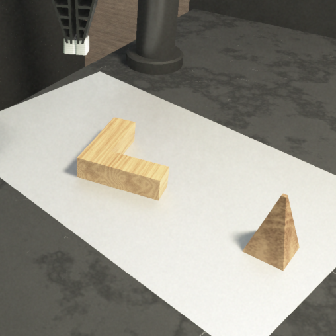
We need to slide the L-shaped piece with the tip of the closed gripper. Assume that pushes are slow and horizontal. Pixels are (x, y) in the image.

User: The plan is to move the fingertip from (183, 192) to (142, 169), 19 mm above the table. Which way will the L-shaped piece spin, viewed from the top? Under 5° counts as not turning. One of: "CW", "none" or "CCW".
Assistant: none

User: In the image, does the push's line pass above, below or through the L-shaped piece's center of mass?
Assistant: Through it

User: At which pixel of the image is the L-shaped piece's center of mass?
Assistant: (117, 158)

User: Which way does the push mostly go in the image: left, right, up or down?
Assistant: left
